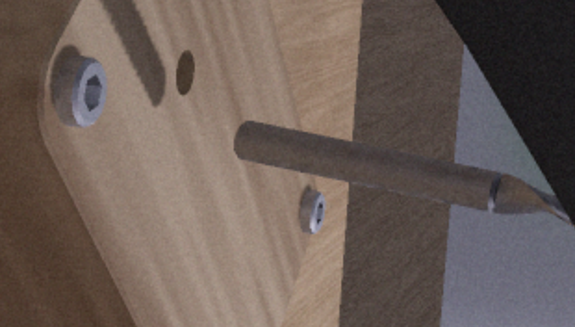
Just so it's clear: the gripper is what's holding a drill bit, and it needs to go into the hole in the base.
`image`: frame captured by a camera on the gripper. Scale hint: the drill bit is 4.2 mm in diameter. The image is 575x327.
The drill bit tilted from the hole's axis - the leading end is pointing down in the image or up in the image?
Up
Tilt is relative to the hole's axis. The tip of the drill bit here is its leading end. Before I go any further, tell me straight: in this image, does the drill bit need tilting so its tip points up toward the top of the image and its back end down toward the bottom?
No
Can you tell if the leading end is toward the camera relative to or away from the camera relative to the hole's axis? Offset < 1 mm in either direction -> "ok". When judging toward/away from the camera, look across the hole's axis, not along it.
Toward
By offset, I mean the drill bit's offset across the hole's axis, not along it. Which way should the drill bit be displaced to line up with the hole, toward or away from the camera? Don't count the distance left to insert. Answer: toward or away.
away
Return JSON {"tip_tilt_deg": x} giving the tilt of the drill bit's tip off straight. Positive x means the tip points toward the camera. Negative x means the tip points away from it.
{"tip_tilt_deg": -8}
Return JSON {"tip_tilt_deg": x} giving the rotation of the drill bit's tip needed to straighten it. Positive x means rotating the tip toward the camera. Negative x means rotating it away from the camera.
{"tip_tilt_deg": 8}
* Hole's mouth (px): (185, 72)
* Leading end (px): (241, 139)
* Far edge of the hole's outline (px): (194, 74)
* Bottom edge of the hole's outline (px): (182, 95)
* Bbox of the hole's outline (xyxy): [175, 49, 194, 95]
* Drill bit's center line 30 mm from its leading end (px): (513, 196)
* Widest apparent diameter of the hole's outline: 46 px
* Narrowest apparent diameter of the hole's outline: 18 px
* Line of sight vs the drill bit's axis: 63 degrees
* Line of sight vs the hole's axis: 69 degrees
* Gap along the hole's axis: 7.3 mm
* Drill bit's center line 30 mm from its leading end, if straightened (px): (525, 170)
